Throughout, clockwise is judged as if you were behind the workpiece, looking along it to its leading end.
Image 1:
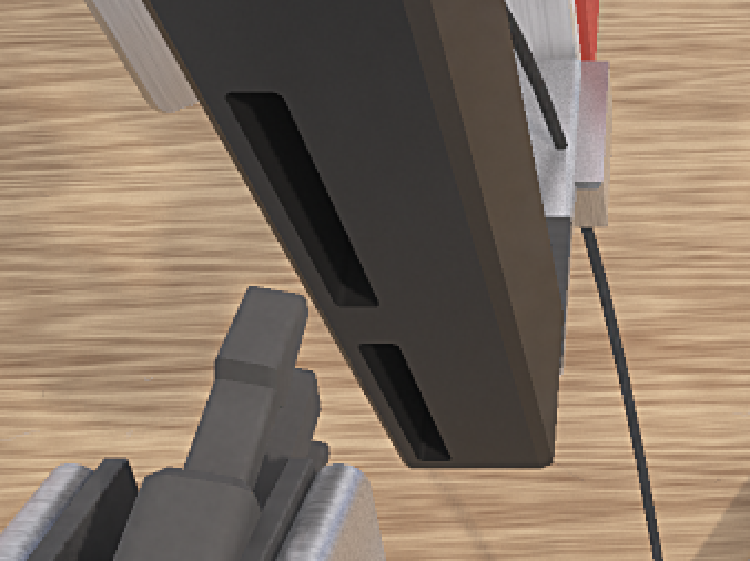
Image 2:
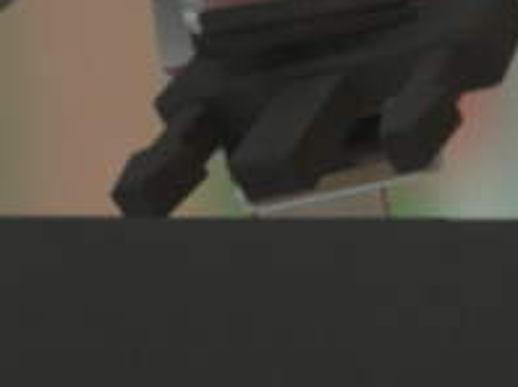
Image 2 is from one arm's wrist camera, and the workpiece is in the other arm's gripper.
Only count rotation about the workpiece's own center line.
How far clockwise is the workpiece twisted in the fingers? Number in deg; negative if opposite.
+13
